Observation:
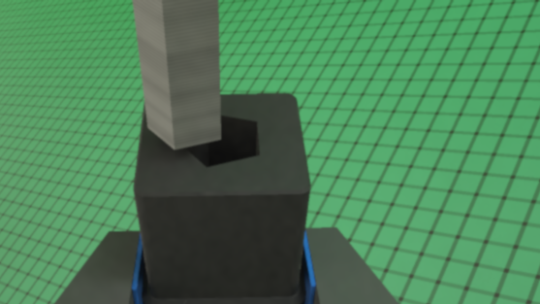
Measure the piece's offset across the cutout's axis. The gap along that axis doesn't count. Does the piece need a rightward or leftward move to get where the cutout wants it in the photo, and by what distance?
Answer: Rightward, 4.8 mm
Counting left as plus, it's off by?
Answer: 4.8 mm
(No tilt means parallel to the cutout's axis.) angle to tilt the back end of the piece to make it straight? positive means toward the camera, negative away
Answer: +2°
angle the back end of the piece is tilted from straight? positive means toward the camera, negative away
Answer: -2°
